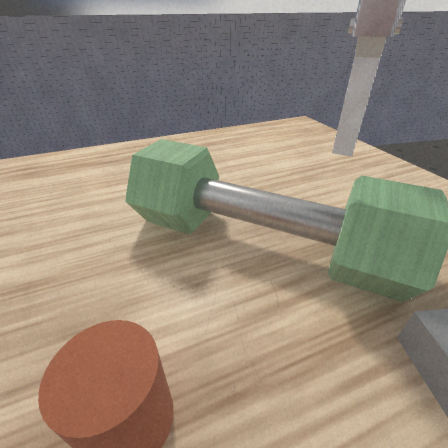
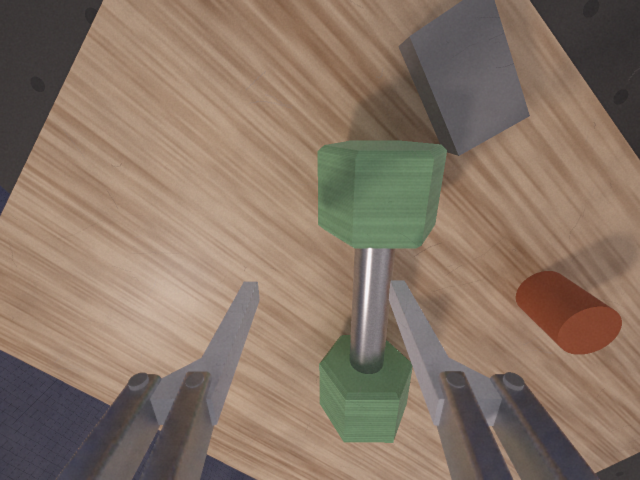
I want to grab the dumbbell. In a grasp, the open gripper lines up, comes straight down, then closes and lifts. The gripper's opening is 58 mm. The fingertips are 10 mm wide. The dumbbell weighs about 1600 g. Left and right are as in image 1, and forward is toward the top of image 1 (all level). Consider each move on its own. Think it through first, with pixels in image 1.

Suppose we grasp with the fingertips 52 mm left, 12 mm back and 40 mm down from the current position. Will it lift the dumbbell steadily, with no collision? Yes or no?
Open fingertips: (245, 224) and (274, 181)
Their height above the table: 37 mm
Way in: clear.
The fingers overlap it by 4 mm from their tips.
They meet a corner or a slope.
That's too steep for friction to hold.
Answer: No

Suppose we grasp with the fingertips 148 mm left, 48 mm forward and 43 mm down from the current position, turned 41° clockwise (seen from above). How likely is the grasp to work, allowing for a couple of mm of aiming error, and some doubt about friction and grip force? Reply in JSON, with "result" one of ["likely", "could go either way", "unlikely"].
Open fingertips: (104, 172) and (173, 160)
Their height above the table: 34 mm
Way in: a finger hits the dumbbell at (174, 157).
Answer: {"result": "unlikely"}
